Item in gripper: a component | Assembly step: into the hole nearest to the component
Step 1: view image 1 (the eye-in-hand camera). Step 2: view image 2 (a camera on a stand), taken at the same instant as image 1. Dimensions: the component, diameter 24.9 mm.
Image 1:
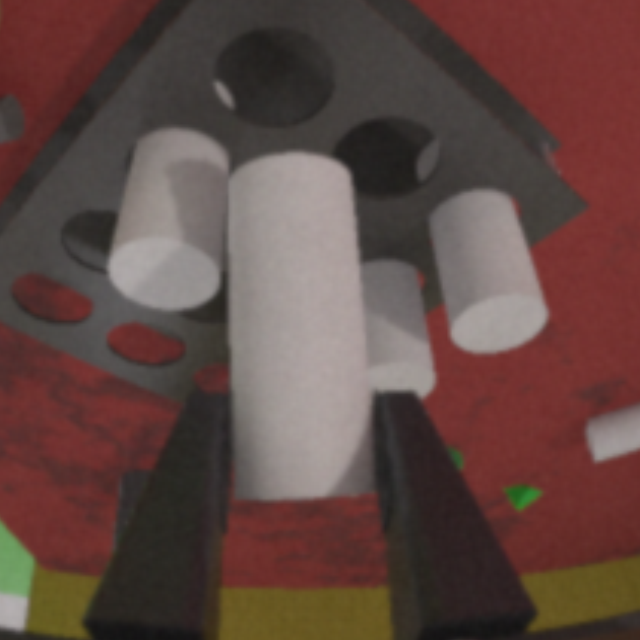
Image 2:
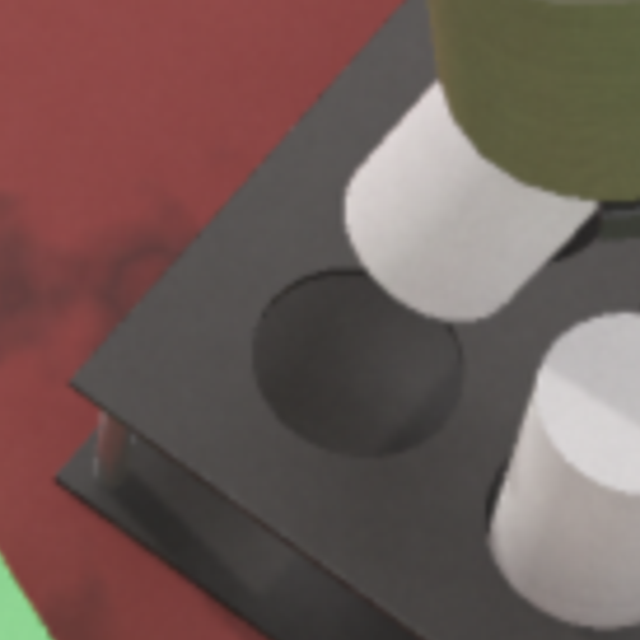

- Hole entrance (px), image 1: [274, 80]
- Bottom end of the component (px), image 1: [289, 179]
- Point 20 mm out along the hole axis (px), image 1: [273, 134]
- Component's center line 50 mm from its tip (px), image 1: [302, 427]
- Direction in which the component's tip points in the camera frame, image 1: [-0.04, -0.88, 0.47]
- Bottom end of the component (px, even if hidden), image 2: [429, 239]
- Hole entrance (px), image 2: [357, 361]
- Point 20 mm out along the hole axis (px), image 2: [376, 288]
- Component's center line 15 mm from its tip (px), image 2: [484, 179]
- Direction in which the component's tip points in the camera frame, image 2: [-0.35, 0.60, 0.72]
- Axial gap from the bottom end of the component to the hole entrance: 27 mm
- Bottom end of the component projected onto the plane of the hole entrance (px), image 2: [402, 339]
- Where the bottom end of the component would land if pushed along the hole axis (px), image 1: [288, 102]
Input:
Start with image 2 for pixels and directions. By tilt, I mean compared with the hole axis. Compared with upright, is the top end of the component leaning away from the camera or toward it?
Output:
away
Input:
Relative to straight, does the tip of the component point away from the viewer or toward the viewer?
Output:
toward
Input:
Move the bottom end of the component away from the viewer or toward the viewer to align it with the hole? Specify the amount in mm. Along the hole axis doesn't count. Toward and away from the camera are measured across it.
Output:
Toward, 5 mm
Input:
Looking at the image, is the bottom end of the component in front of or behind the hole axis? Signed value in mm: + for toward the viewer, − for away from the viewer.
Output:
-5
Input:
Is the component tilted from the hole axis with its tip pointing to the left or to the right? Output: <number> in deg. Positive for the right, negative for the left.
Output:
-18
